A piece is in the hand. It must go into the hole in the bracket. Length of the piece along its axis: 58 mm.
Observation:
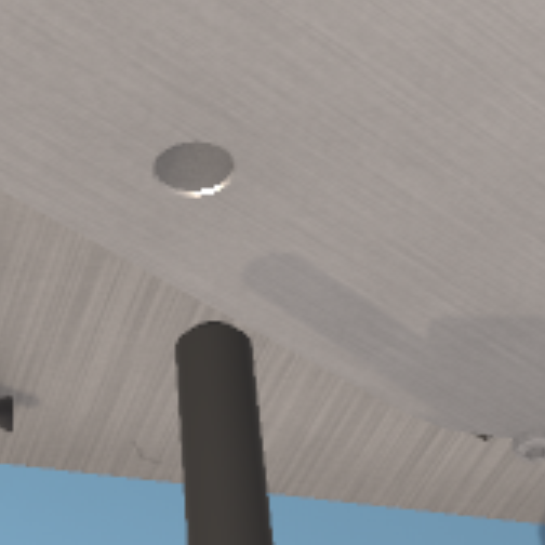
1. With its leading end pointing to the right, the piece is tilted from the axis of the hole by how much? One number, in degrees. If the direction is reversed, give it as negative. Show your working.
Leading end at (212, 336)
10 mm back along its center line: (222, 449)
If it were straight, that would be at (222, 449)
The difference has a component of 0.0 px to the left
At about 12.6 px/mm, that's 0.0 / 12.6 = 0.0 mm
Its rear end leans asin(0.0 / 10) = 0° that way
Answer: 0

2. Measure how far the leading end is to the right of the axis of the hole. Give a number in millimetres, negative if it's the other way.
0.4

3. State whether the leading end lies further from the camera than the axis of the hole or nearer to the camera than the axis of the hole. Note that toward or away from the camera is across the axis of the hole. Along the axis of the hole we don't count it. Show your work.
Leading end at (212, 336), hole at (194, 169)
Gap along the axis ≈ 11.1 mm
Pushed straight in, it lands at (203, 225)
Its miss has a component of 56.8 px further from the camera
Scale that way ≈ 7.06 px/mm
Offset = 56.8 / 7.06 = 8.0 mm
Answer: further
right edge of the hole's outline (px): (233, 166)
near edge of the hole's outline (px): (192, 144)
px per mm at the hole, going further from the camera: 7.3
